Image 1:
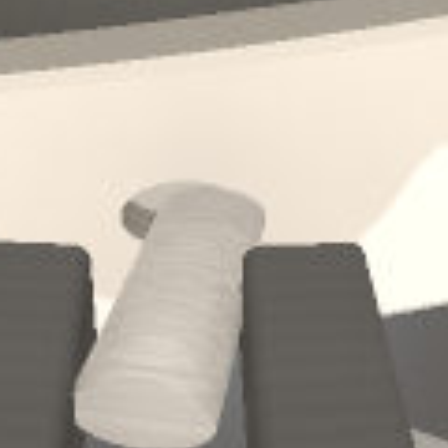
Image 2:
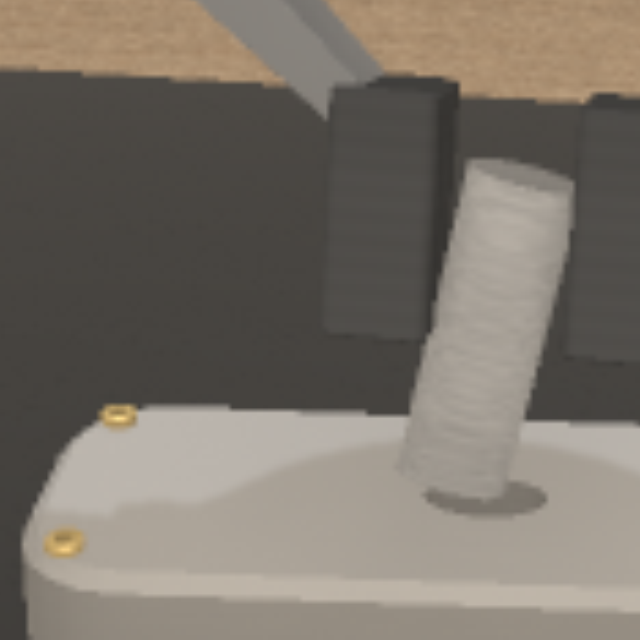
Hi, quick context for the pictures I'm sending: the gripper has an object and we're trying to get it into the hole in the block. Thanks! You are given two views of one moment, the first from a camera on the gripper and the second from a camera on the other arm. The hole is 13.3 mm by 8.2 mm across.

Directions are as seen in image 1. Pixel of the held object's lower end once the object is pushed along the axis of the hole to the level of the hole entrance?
(212, 205)
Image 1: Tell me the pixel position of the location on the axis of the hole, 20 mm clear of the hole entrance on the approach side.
(176, 302)
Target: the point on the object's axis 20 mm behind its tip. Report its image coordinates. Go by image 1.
(178, 313)
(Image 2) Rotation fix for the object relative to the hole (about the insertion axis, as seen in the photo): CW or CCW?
CCW
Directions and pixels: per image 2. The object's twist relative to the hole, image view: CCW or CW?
CW
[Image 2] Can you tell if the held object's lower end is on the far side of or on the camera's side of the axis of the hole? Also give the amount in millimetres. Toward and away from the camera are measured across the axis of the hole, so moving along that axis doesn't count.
0.5 mm to the camera's side
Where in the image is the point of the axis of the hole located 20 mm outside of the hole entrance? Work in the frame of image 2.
(492, 330)
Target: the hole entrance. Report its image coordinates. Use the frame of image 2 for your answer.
(486, 497)
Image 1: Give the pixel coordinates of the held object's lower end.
(212, 214)
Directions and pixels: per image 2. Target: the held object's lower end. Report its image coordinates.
(450, 478)
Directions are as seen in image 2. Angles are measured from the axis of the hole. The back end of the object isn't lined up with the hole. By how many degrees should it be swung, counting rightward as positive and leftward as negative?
-11°
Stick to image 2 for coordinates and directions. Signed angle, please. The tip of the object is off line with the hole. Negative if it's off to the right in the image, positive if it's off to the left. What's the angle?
11°
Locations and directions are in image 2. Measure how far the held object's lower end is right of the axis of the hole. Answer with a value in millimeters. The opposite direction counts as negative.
-3.9
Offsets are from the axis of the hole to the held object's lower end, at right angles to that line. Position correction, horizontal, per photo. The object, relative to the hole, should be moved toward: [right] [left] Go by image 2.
Right
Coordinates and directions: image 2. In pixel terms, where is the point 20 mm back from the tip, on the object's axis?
(492, 312)
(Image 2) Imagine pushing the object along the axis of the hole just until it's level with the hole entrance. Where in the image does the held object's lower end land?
(450, 498)
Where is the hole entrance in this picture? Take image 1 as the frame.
(178, 213)
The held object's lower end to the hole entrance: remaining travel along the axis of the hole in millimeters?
2.4 mm
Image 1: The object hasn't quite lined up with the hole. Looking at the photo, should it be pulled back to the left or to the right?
It should be pulled back to the left.
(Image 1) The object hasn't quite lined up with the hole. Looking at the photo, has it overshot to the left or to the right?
It has overshot to the right.
